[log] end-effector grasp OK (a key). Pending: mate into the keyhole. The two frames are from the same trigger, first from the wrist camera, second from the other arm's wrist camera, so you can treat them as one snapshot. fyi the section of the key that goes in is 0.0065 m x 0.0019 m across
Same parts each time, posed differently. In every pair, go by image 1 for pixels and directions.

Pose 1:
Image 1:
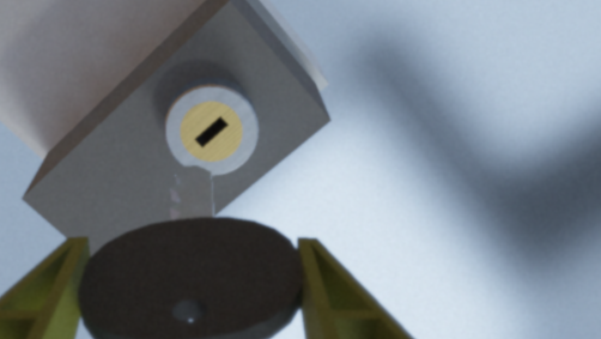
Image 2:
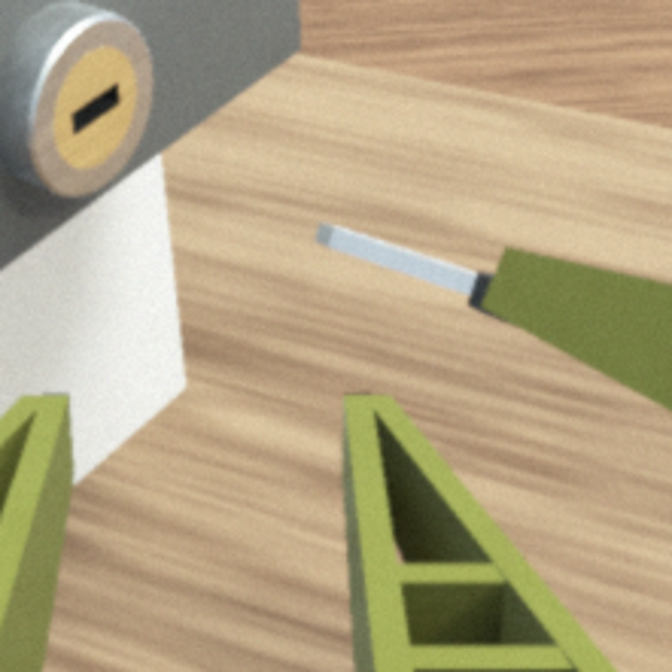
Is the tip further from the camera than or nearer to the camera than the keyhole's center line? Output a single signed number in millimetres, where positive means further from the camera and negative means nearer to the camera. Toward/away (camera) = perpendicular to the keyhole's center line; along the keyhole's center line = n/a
-3
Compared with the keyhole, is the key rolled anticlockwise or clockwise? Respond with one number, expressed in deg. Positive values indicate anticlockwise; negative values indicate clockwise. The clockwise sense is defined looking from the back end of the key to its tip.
-37
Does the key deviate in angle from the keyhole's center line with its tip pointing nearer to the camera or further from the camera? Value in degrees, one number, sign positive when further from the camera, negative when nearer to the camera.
-2
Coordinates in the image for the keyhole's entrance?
(211, 132)

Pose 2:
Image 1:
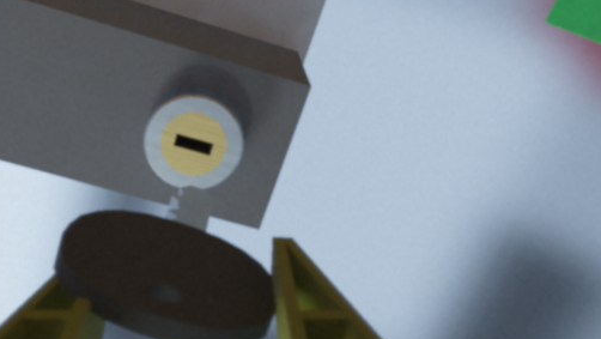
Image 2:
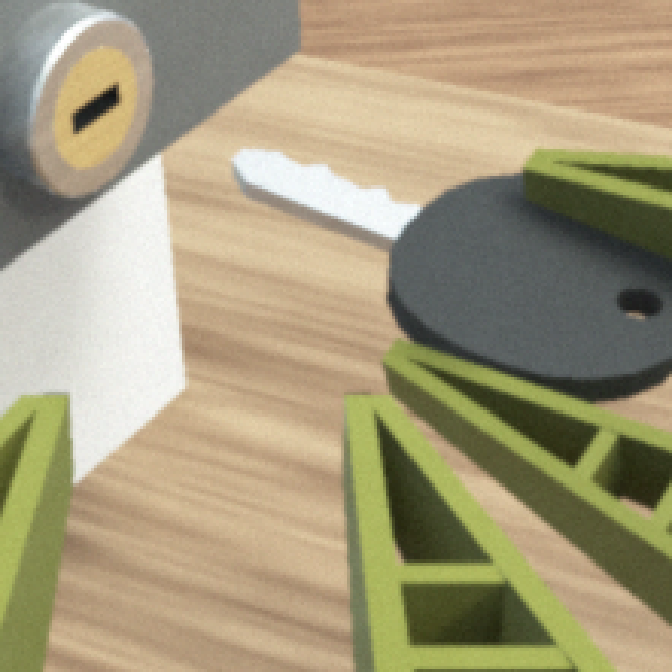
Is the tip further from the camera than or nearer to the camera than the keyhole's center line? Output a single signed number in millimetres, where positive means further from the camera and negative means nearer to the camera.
1
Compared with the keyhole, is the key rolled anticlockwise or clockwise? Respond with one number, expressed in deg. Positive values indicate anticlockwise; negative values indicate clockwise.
-1
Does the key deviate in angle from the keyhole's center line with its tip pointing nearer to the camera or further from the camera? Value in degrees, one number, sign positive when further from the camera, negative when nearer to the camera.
6
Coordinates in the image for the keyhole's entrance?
(193, 144)

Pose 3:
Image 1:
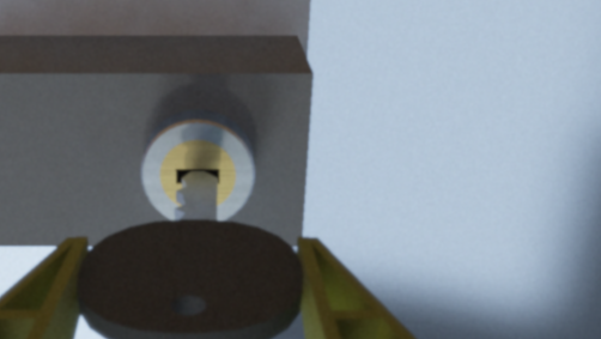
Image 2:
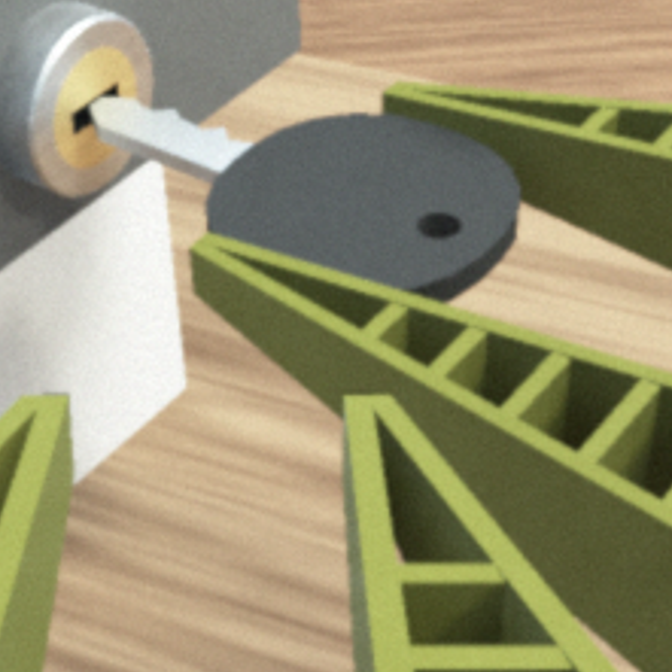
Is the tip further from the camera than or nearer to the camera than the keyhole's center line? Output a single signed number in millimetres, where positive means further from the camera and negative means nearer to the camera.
0
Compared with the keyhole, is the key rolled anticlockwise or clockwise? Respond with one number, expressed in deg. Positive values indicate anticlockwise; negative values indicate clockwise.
0
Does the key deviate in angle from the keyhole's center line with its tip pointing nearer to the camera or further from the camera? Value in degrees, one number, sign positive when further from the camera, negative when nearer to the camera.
0
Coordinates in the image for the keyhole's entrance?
(197, 176)

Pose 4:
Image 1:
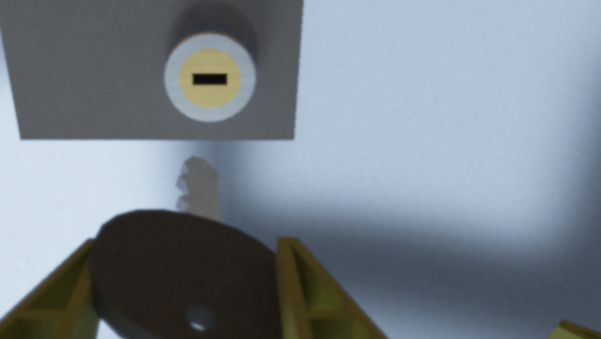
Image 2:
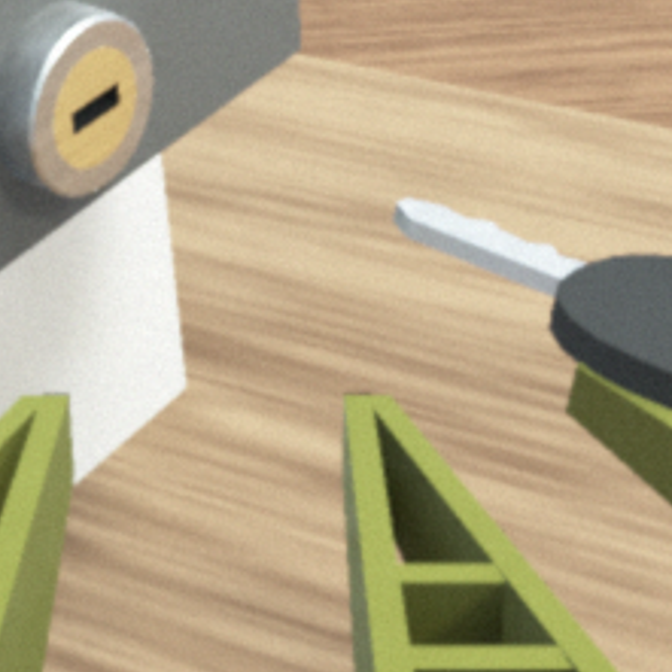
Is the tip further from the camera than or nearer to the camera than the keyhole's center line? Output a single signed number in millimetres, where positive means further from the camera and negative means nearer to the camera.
0
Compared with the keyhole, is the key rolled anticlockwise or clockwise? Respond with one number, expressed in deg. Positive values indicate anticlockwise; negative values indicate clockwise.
-18
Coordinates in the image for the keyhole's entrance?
(209, 79)
